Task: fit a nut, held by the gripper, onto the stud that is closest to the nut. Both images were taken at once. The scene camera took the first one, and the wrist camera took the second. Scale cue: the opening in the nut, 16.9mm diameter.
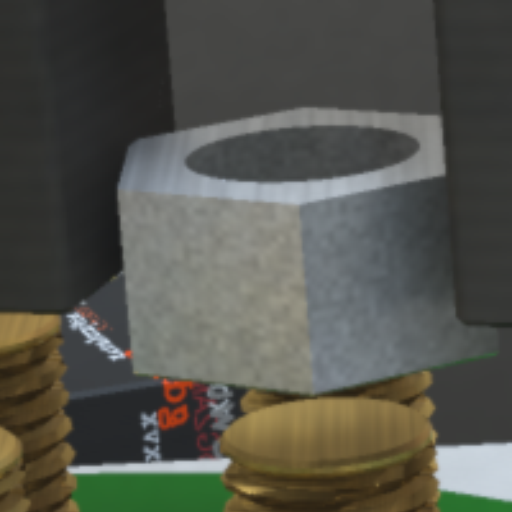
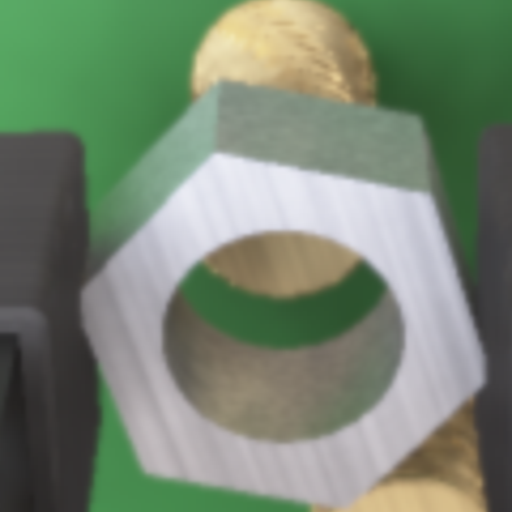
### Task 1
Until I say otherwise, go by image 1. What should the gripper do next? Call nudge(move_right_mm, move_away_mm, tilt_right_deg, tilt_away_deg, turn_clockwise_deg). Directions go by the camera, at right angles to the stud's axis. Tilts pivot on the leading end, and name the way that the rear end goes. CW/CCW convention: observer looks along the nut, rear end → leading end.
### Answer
nudge(0.2, 0.0, 0, 0, 0)
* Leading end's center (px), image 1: (316, 336)
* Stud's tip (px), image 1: (325, 428)
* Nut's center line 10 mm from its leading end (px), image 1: (305, 201)
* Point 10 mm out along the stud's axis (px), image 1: (315, 294)
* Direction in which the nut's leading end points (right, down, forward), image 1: [0.09, 0.98, 0.15]
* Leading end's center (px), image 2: (283, 250)
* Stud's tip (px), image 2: (281, 211)
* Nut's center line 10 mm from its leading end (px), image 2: (283, 314)
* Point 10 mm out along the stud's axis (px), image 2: (281, 270)
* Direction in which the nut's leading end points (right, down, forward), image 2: [0.00, -0.45, 0.89]
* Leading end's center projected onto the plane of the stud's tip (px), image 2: (284, 210)
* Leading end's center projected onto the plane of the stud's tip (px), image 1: (323, 428)
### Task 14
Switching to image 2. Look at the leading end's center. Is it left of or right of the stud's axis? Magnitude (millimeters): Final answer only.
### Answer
Right, 0.2 mm
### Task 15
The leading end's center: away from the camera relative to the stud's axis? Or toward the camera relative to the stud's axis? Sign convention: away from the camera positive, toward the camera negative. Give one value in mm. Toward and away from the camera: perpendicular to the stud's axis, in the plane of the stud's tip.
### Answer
0.0
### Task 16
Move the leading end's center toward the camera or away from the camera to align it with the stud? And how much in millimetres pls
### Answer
0.0 mm
